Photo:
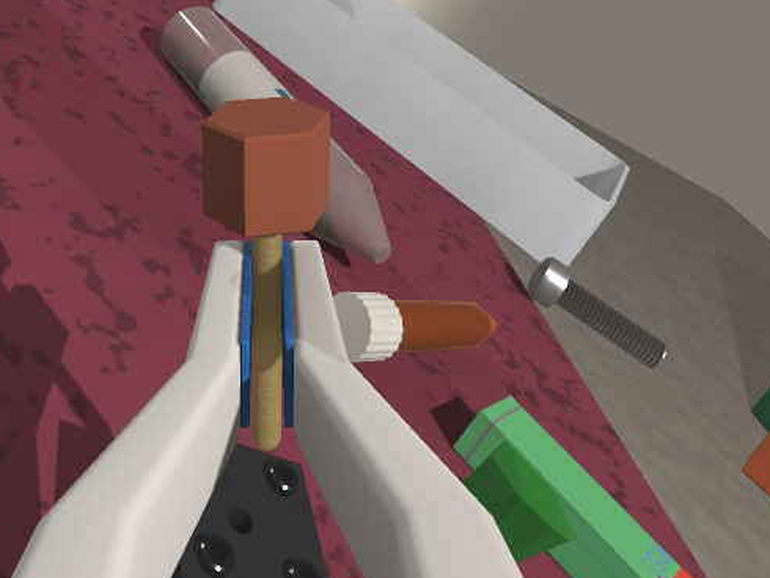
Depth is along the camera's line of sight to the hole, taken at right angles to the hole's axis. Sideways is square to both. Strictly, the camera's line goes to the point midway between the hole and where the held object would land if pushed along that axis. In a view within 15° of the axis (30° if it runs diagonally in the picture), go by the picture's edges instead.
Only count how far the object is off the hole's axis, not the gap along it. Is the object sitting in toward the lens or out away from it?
out
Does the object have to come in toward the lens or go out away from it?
in
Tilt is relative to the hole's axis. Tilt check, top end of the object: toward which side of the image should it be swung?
Right
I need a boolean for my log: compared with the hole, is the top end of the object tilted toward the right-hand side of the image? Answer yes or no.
no
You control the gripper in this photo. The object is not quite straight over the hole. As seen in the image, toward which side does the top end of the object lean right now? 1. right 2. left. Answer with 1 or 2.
2
